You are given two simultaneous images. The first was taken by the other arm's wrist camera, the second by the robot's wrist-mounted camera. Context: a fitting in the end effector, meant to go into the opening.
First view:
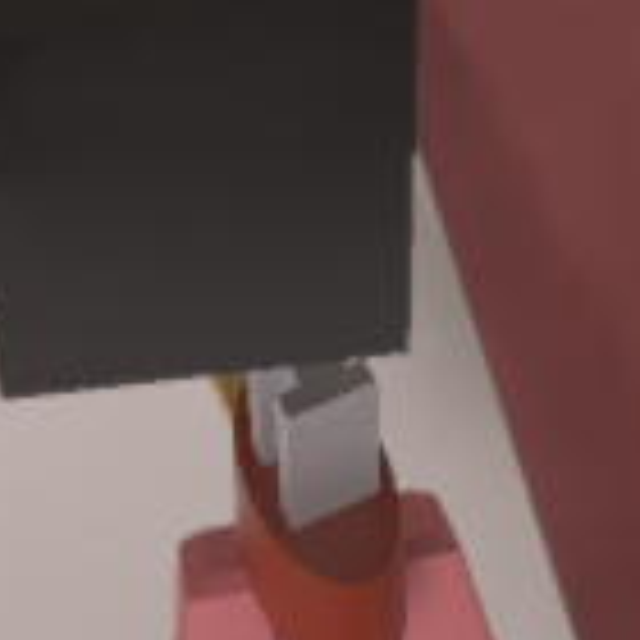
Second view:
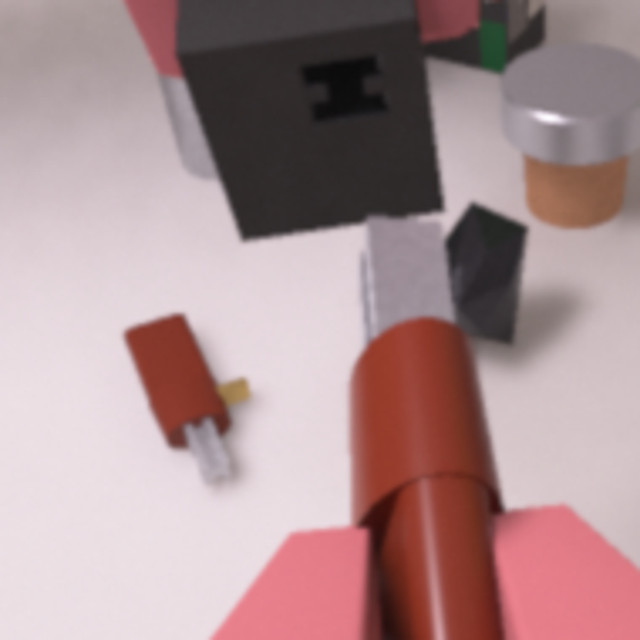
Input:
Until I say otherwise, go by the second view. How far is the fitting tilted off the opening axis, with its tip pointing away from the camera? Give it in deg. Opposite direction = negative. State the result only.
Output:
0.0
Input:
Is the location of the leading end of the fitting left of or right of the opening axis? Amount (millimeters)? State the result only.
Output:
right, 4 mm
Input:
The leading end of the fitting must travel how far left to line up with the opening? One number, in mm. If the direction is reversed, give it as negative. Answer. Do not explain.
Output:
4
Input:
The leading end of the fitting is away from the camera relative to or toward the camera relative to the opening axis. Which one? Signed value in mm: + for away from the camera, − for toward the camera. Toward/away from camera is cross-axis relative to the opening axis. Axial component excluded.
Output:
2
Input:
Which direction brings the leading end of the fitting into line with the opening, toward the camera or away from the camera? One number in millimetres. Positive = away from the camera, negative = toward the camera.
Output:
-2
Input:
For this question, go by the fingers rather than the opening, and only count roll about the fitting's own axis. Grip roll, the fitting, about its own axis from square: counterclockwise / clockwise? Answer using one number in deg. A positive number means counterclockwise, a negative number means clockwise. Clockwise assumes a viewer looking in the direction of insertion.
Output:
-13.2
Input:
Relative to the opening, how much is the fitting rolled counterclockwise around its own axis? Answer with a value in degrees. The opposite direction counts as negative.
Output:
-17.1
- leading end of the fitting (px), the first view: (310, 357)
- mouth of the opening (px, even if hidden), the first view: (251, 244)
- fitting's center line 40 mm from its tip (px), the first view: (320, 615)
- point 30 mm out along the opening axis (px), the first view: (269, 486)
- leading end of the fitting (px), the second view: (398, 242)
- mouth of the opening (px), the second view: (345, 91)
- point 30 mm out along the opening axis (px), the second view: (363, 335)
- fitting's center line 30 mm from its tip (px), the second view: (427, 539)
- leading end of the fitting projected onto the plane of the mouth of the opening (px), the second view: (384, 104)
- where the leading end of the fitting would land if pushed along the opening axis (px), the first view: (304, 200)
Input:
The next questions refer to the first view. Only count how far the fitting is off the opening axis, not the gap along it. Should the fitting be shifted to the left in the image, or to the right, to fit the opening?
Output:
It should be shifted to the left.
